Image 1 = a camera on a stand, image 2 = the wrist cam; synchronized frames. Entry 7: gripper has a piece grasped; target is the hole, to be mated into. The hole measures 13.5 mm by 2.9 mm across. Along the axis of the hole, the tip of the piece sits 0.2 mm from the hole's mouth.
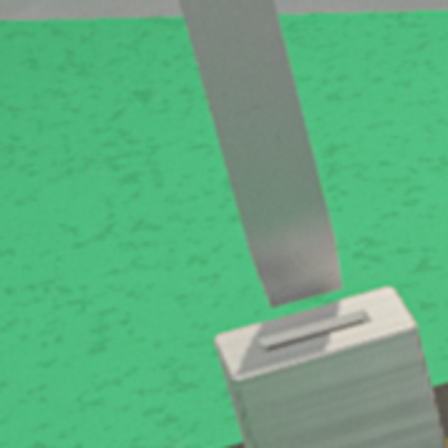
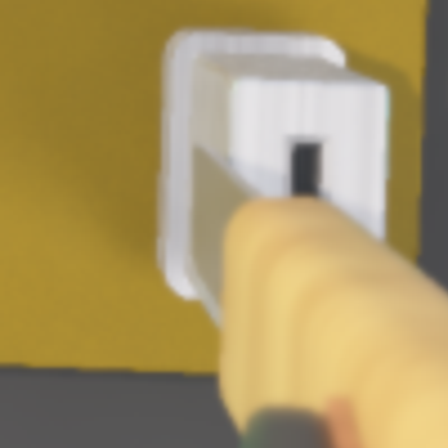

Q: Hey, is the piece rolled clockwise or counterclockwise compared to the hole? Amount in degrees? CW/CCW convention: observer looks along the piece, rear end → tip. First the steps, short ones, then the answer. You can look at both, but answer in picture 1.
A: Across its tip, its midline runs from (270, 308) to (342, 288)
Matched to the hole, that would run from (270, 308) to (342, 288)
So it's rolled about 0°
So: 0°
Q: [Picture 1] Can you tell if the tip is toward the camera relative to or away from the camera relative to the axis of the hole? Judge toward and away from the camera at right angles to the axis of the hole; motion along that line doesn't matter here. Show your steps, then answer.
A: Picture 1: tip at (306, 298), hole at (314, 330)
Picture 2: tip at (194, 197), hole at (306, 214)
Let g be the gap along the axis, d the offset away from picture 1's camera, and s the offset to the right in picture 1
s ≈ 0.2 mm
In picture 1 it looks 4.6 mm out along the axis: 0.91 g + 0.41 d = 4.6
In picture 2 it looks -8.8 mm out along the axis: 0.22 g - 0.81 d - 0.55 s = -8.8
Solving: g = 0.2 mm, d = 10.8 mm
So: away
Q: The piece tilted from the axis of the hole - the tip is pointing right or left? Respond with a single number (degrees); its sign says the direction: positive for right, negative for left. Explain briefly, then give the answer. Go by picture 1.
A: Tip at (306, 298)
30 mm back along its center line: (251, 93)
If it were straight, that would be at (251, 93)
The difference has a component of 0.2 px left
At about 7.67 px/mm, that's 0.2 / 7.67 = 0.0 mm
Its rear end leans asin(0.0 / 30) = 0° that way
So: 0
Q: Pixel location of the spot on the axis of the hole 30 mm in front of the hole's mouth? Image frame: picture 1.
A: (258, 122)
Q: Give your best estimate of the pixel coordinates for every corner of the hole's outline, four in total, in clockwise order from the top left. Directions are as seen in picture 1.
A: (263, 340), (359, 313), (364, 321), (267, 348)
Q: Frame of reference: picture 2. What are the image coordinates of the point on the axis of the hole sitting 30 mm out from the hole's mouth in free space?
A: (367, 269)
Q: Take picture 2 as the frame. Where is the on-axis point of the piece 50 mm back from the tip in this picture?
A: (274, 295)
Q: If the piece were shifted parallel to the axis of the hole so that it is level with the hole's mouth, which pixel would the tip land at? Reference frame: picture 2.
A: (194, 197)
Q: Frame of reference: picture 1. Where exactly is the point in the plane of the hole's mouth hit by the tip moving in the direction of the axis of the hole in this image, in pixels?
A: (306, 299)
